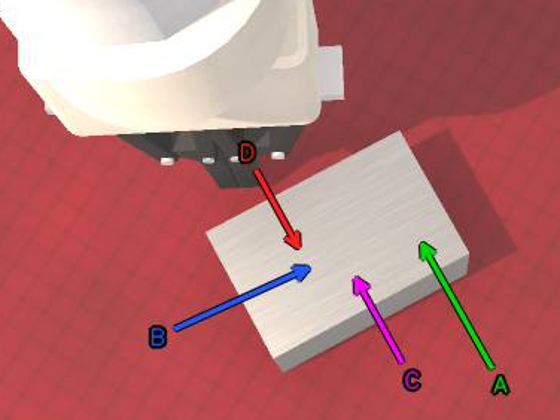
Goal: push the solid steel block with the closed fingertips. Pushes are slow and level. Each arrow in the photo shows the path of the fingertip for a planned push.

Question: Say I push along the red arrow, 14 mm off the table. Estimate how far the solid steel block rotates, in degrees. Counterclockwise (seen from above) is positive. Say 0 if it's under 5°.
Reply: 11
